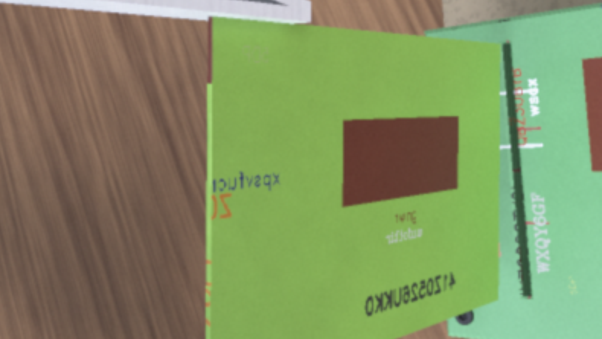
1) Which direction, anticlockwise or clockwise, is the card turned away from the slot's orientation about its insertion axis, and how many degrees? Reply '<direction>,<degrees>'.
clockwise,5
